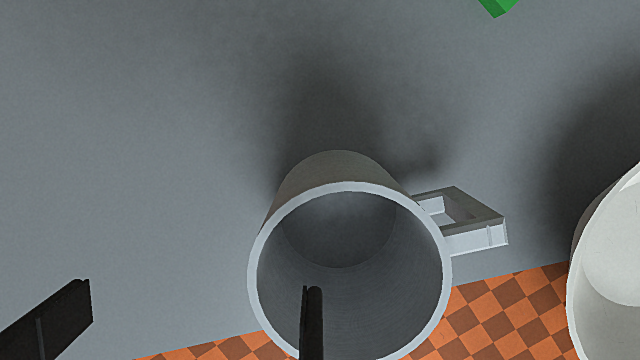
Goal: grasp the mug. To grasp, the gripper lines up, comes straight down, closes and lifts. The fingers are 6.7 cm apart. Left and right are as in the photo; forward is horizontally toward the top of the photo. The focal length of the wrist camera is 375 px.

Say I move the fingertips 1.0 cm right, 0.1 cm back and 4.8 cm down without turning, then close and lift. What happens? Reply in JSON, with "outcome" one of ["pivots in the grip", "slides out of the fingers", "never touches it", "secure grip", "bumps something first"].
{"outcome": "secure grip"}
